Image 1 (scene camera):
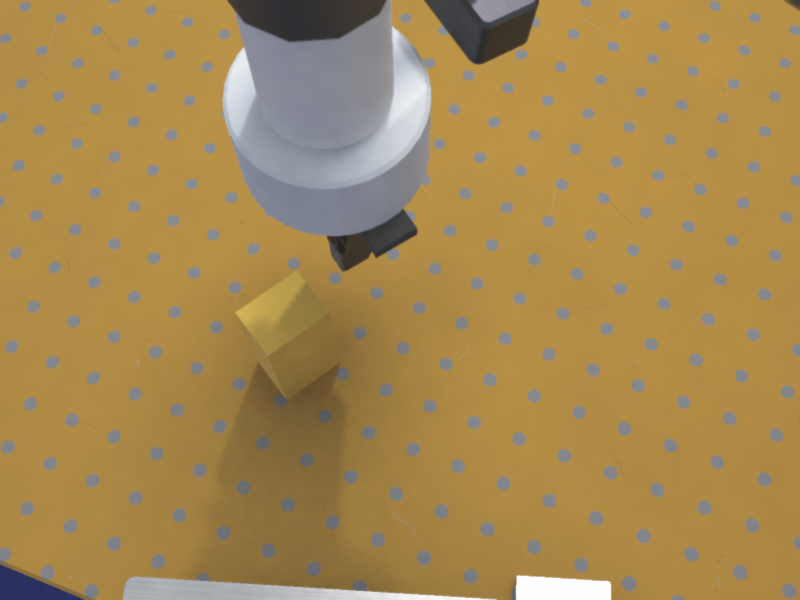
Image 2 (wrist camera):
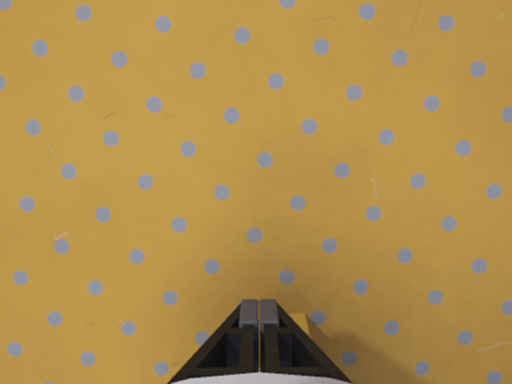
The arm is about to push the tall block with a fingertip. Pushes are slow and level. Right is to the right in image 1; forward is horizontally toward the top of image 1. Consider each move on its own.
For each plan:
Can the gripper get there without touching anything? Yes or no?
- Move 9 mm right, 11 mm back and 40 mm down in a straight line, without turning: Yes
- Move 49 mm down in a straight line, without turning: Yes
